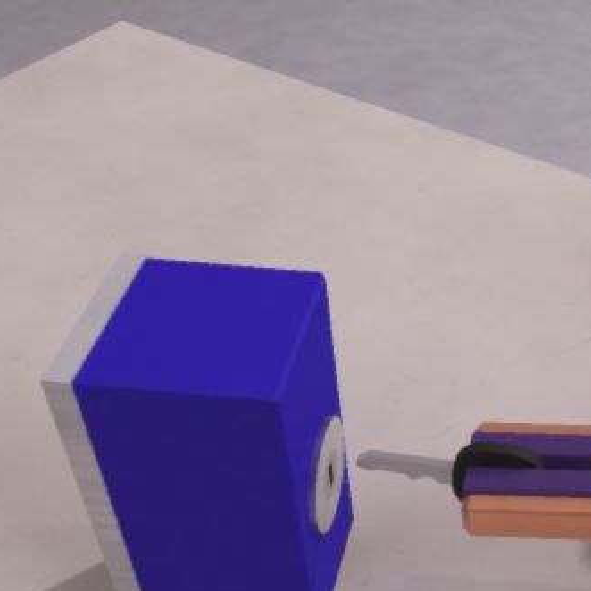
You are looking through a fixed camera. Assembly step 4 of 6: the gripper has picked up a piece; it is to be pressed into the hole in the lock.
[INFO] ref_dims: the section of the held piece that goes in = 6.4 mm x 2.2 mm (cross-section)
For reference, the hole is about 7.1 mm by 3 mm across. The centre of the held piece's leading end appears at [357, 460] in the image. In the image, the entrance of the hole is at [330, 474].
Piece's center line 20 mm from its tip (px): [440, 471]
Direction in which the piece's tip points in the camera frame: [-0.99, -0.13, 0.04]
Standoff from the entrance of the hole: 7 mm
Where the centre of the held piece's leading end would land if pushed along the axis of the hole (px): [330, 457]
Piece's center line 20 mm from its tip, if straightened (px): [440, 467]
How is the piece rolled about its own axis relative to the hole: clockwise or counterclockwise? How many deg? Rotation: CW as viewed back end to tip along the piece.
Hard to tell from this view: probably between 26.0 degrees clockwise and 5.0 degrees counterclockwise. I'd look again from closer, or from another side.
